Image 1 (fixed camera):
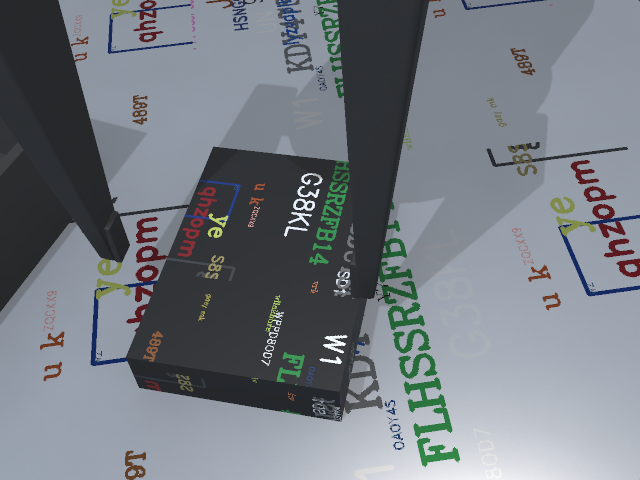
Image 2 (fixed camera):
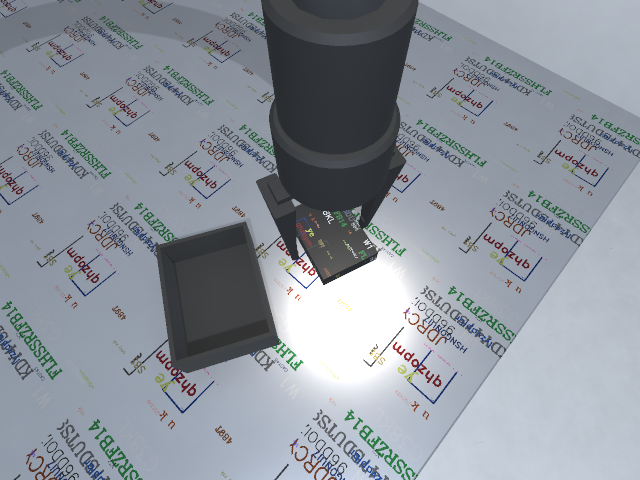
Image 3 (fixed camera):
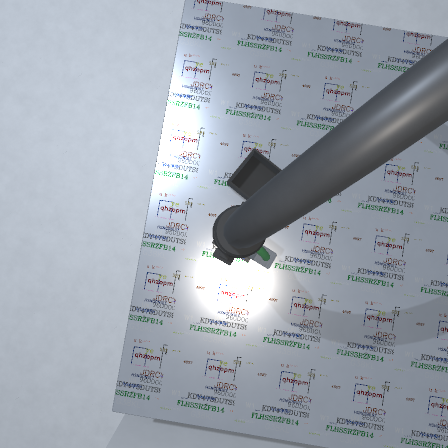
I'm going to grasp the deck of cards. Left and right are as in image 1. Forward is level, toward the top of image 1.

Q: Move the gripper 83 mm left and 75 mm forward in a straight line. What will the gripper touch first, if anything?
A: The tray
